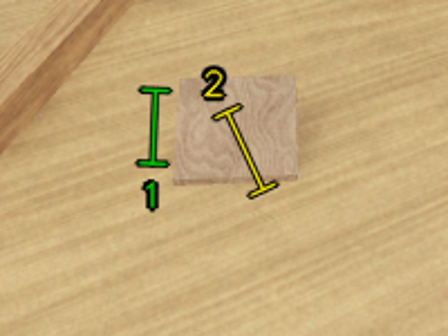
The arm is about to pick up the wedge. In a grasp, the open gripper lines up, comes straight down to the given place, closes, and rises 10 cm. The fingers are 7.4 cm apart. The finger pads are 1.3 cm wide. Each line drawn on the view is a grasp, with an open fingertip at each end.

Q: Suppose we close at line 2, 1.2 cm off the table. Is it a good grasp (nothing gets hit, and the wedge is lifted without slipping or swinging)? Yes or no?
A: No
